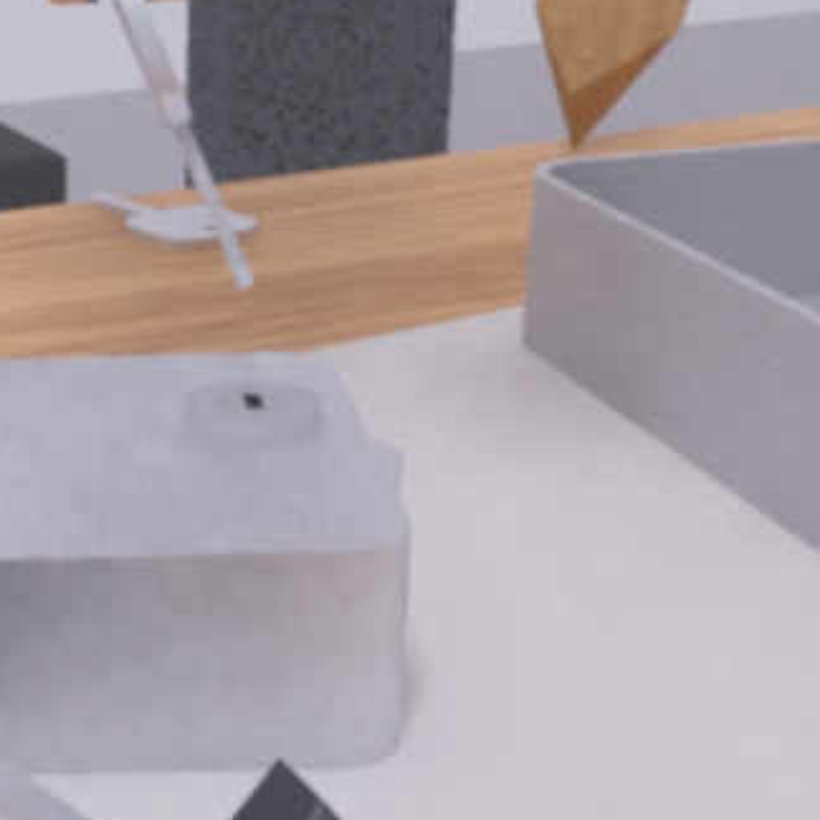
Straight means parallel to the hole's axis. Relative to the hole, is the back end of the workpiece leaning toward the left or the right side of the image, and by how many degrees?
Toward the left side, 24 degrees

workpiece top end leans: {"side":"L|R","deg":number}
{"side":"L","deg":24}

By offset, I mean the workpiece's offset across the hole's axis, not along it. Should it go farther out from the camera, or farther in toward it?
Farther in toward the camera, 8.9 mm.

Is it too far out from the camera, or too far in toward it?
Too far out from the camera, 8.9 mm.

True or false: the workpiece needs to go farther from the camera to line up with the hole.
False

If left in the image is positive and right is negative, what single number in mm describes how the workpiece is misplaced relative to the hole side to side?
+1.4 mm

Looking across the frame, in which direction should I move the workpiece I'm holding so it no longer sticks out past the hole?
To the right.

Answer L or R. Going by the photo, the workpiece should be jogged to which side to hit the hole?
R

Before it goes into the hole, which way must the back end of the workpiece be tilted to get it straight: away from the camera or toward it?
The back end must be tilted 11° toward the camera.
